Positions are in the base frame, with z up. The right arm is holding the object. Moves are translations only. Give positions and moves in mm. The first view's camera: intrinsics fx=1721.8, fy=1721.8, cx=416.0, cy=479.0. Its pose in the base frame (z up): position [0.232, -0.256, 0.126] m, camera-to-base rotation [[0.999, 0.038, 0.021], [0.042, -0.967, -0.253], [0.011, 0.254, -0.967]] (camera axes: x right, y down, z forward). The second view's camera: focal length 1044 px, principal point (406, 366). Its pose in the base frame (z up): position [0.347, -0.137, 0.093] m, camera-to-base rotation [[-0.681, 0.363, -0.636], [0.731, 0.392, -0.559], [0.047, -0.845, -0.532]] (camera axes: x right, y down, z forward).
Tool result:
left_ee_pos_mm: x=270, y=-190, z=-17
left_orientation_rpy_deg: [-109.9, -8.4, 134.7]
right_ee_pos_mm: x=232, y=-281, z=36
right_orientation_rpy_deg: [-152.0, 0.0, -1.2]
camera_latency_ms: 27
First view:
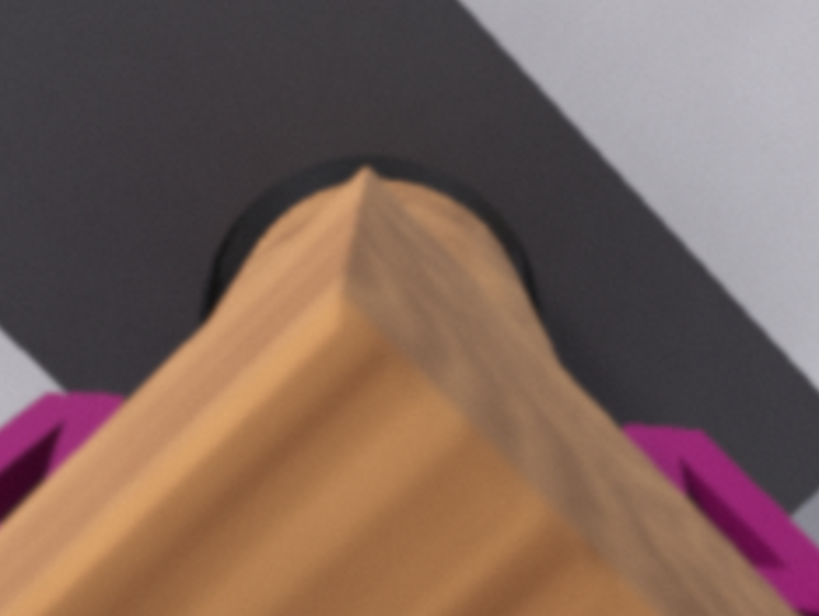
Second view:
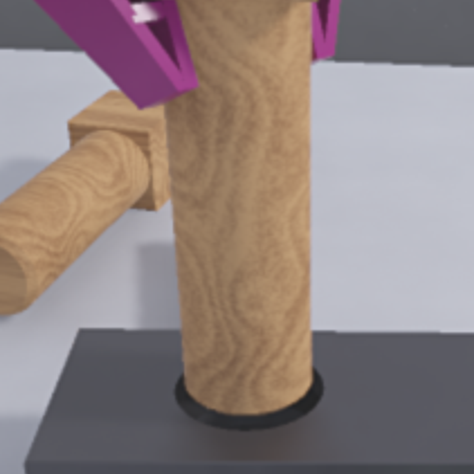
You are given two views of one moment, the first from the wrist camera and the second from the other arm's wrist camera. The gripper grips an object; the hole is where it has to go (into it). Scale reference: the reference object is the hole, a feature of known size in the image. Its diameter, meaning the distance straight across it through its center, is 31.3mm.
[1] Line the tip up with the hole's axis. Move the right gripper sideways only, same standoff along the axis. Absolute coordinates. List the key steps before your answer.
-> Now at x=232, y=-281, z=36
Move by x=-1, y=-1, z=0
x: 232 - 1 = 231
y: -281 - 1 = -282
z: 36 + 0 = 36
Answer: x=231, y=-282, z=36

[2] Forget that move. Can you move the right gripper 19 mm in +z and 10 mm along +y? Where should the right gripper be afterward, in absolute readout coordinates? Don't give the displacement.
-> x=232, y=-271, z=55

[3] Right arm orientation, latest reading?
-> [-152.0, 0.0, -1.2]
